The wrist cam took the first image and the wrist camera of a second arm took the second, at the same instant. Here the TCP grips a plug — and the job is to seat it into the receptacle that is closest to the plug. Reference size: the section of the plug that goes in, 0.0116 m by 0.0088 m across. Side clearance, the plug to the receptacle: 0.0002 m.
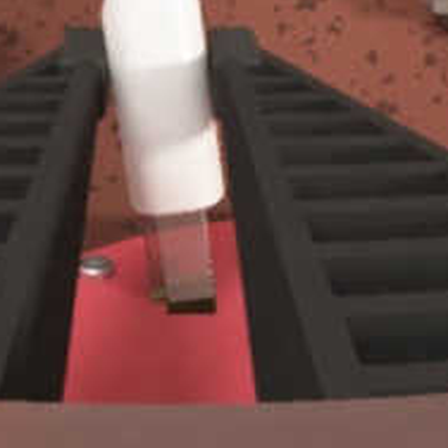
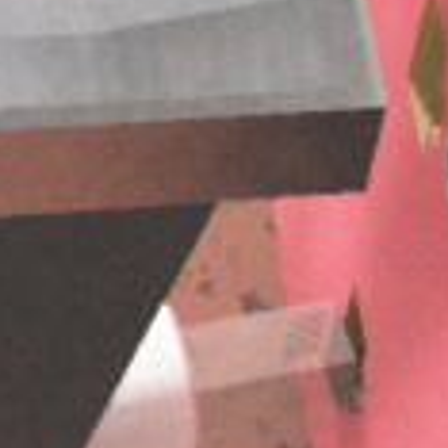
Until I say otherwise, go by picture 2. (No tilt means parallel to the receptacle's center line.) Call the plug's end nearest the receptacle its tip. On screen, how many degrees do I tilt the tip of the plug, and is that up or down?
7.0°, down

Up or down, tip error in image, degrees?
Up 7.0°

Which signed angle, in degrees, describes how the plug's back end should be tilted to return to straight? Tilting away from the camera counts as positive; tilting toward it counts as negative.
+3.5°

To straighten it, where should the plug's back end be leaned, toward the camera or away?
It should be leaned away from the camera.

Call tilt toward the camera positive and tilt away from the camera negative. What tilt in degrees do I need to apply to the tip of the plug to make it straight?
+3.5°

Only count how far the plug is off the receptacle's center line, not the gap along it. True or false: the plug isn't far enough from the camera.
False

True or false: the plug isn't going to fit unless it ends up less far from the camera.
True

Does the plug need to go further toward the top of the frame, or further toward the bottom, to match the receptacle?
Further toward the top

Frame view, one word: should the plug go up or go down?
up

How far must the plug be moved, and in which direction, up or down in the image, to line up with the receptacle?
1.0 mm up
